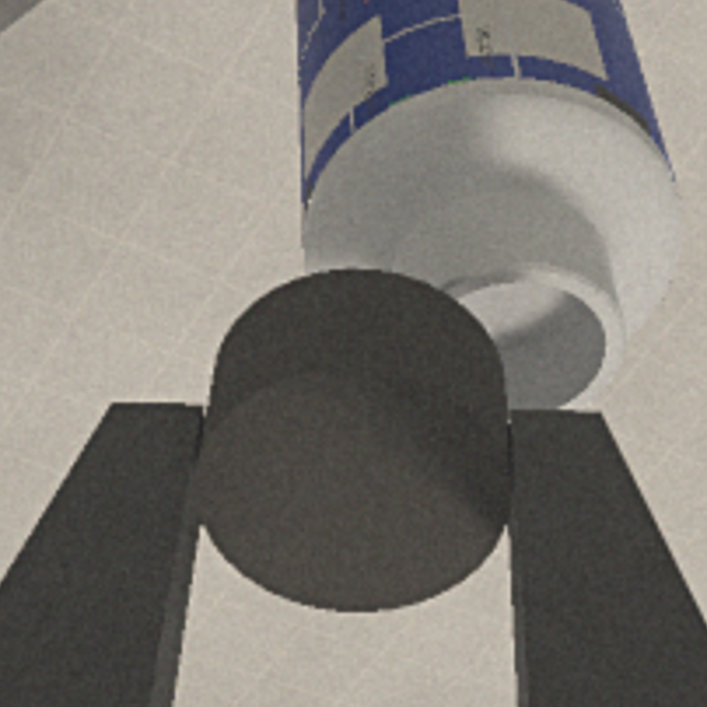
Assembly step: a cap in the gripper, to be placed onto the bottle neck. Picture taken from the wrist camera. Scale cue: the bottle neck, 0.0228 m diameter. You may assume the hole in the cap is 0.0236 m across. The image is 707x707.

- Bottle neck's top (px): (512,354)
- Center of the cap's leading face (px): (358,389)
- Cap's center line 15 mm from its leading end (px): (353,492)
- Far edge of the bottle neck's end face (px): (518,431)
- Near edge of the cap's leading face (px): (342,267)
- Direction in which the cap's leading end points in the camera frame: [0.01, -0.36, 0.93]
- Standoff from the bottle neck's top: 12 mm
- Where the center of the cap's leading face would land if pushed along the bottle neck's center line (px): (353,305)
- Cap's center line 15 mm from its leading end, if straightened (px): (366,509)
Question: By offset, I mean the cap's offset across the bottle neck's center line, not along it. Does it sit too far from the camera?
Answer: No.
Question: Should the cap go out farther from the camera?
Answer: Yes
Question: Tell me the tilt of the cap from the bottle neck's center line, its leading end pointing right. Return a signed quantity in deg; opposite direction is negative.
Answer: 4
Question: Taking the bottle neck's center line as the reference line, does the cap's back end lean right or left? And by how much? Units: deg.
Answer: Left, 4 degrees
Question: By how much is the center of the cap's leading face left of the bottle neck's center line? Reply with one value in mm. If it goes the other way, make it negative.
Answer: 15
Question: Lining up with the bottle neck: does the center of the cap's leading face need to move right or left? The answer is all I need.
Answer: Right
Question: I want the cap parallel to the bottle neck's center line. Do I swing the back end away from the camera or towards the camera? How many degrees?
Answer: Away, 8 degrees
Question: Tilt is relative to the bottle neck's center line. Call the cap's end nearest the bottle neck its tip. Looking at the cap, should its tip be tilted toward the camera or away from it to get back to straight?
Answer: toward
